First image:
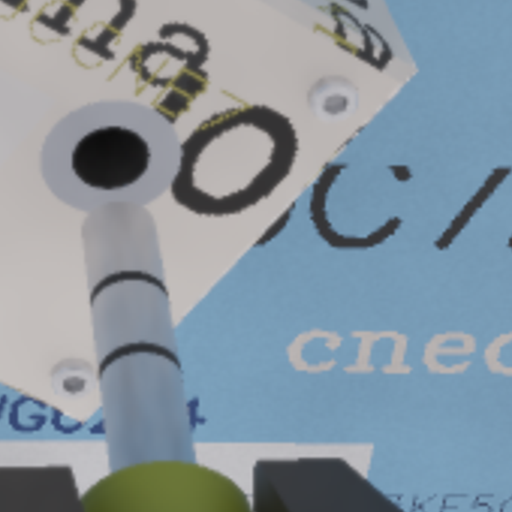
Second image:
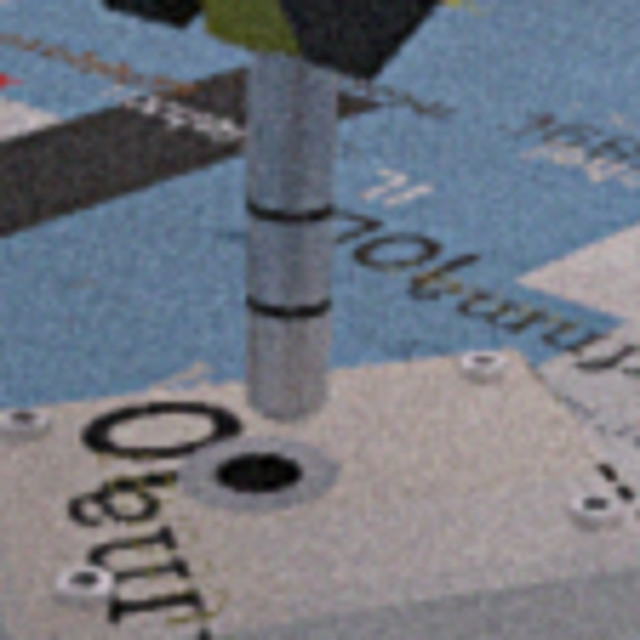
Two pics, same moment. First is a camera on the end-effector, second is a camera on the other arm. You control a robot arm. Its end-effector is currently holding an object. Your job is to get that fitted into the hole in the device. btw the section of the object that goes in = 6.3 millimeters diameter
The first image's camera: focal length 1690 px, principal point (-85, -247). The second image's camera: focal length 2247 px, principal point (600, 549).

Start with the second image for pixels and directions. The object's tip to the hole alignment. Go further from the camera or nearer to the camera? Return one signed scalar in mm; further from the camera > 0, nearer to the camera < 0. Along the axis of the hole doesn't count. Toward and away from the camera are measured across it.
-2.8

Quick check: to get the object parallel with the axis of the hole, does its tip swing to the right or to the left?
Right

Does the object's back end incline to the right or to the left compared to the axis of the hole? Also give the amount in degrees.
2° right

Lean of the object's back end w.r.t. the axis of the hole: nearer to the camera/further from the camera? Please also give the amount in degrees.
0°
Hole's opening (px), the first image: (110, 158)
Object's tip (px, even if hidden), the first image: (117, 221)
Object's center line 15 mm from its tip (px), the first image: (137, 357)
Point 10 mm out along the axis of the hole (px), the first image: (126, 237)
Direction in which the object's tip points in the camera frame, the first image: [0.00, -0.46, 0.89]
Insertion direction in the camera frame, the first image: [-0.02, -0.43, 0.90]
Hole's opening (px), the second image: (258, 473)
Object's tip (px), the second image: (286, 410)
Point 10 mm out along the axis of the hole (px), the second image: (253, 355)
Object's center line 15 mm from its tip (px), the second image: (290, 227)
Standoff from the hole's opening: 4.0 mm
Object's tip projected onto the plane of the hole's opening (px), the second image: (287, 455)
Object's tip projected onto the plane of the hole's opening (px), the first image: (111, 191)
